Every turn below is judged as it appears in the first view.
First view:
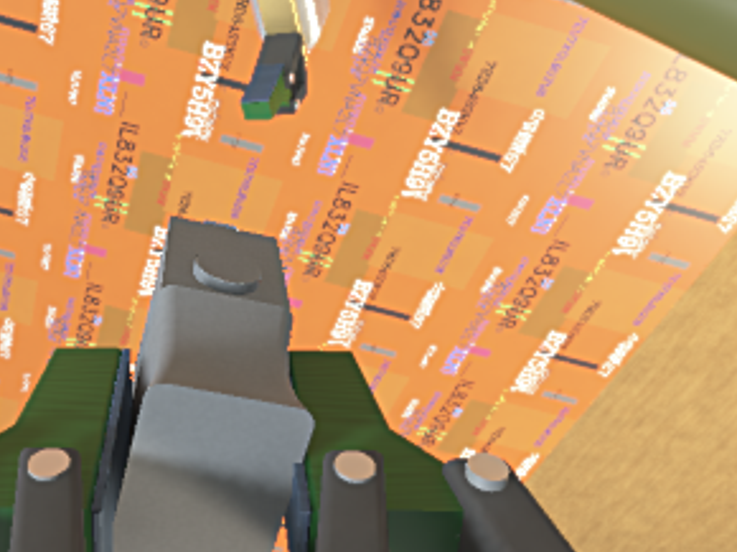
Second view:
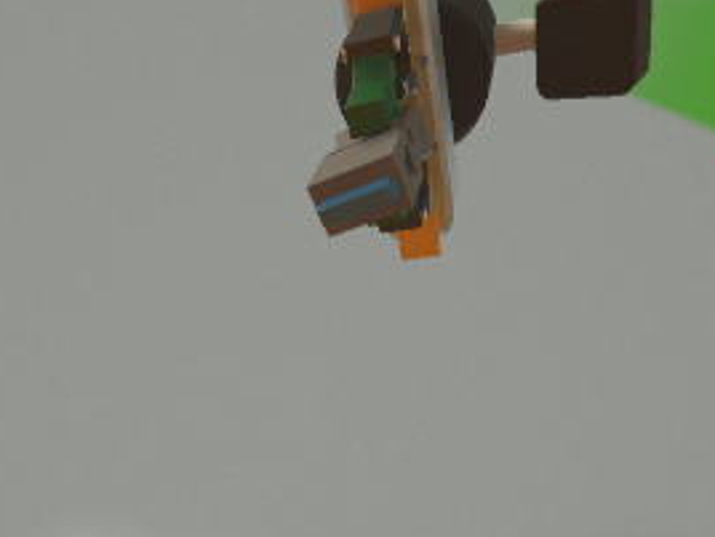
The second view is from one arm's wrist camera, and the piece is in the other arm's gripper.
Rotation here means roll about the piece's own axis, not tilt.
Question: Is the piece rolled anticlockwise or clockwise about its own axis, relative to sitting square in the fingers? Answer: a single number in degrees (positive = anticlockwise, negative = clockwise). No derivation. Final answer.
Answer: -12

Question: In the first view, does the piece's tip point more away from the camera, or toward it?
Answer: away
